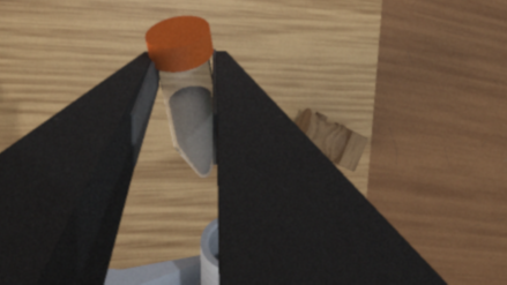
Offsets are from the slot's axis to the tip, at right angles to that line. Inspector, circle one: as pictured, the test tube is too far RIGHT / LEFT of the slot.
Left
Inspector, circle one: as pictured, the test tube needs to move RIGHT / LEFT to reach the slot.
Right
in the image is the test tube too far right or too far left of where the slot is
too far left
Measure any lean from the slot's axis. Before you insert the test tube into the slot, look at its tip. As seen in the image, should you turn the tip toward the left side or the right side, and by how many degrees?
The left side, 8 degrees
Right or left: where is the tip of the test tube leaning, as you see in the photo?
right
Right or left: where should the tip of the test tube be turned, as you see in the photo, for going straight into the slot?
left
